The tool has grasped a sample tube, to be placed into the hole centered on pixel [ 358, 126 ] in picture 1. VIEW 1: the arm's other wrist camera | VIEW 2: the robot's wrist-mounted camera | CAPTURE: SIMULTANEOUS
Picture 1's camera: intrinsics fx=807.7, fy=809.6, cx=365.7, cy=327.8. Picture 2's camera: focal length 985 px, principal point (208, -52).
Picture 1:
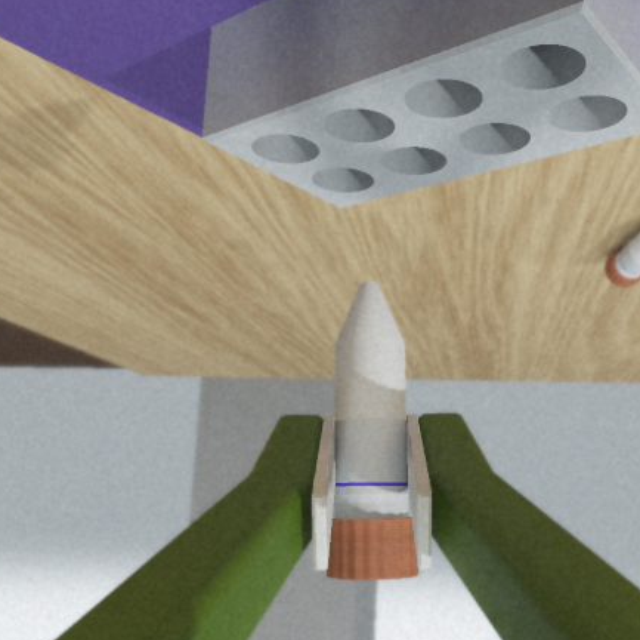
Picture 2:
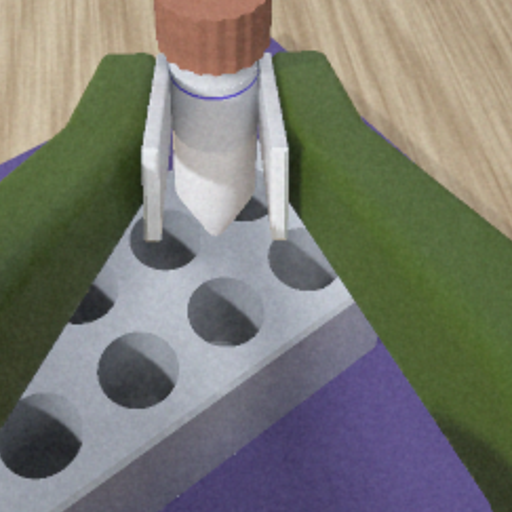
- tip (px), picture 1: (368, 283)
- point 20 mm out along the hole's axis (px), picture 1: (355, 216)
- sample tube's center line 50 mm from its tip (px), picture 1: (372, 553)
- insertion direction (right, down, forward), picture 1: [0.04, -0.98, 0.22]
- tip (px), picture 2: (216, 227)
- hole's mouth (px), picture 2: (225, 311)
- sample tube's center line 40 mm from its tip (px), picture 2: (213, 55)
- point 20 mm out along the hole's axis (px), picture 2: (230, 250)
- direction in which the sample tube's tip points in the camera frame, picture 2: [0.01, 0.80, 0.60]
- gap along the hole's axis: 36 mm
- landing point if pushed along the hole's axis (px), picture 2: (208, 343)
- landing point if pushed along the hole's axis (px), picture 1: (375, 110)

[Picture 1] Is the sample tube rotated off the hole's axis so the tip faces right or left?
left

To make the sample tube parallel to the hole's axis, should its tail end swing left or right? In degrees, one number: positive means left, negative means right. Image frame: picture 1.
3

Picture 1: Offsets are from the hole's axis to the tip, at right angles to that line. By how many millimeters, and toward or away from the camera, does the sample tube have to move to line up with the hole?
7 mm away from the camera.

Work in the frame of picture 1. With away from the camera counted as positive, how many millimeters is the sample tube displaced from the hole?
-7 mm

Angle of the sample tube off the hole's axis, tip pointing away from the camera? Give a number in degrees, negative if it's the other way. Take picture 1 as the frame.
-1

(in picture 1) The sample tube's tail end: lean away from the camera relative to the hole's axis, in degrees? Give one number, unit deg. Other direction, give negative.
1

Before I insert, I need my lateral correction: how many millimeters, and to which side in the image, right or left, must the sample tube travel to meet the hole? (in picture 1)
3 mm, left

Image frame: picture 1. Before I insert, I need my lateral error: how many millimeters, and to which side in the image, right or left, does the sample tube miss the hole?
3 mm, right
